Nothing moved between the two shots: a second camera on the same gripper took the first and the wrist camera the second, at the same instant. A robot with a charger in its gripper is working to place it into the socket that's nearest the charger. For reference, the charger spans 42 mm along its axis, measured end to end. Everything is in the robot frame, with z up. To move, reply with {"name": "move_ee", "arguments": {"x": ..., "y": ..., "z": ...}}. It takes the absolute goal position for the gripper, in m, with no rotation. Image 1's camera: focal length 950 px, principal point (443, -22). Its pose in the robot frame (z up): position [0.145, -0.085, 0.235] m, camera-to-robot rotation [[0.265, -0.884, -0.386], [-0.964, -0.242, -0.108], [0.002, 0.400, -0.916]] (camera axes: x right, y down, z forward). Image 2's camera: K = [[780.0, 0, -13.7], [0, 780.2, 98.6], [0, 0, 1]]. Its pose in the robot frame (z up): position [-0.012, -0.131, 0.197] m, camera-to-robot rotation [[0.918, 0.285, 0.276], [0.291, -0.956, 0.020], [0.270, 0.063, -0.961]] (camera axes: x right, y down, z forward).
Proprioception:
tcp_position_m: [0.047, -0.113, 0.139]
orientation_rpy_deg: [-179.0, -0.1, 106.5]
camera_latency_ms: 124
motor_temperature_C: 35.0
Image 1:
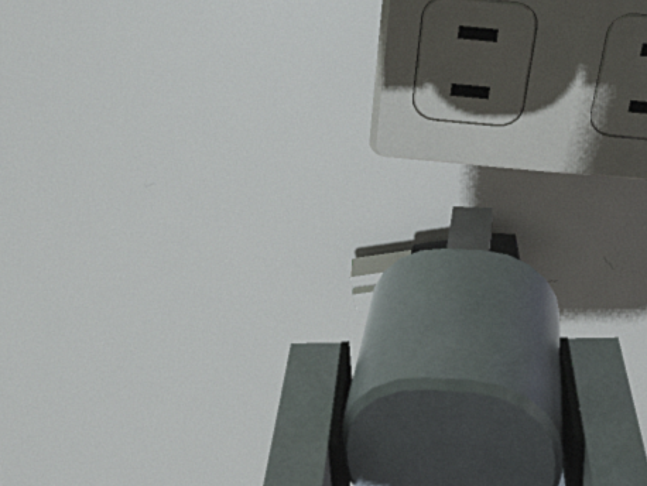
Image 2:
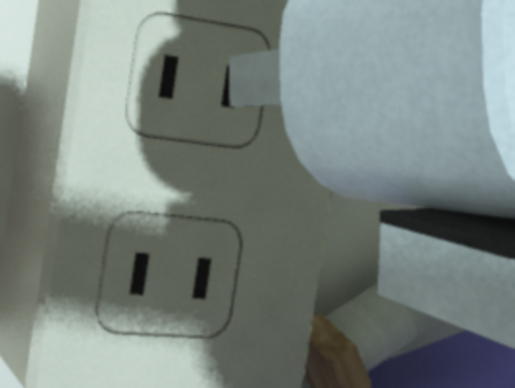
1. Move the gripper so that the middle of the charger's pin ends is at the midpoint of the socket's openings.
{"name": "move_ee", "arguments": {"x": 0.059, "y": -0.111, "z": 0.101}}

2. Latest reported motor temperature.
35.0 C

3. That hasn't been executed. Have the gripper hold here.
{"name": "move_ee", "arguments": {"x": 0.047, "y": -0.113, "z": 0.139}}
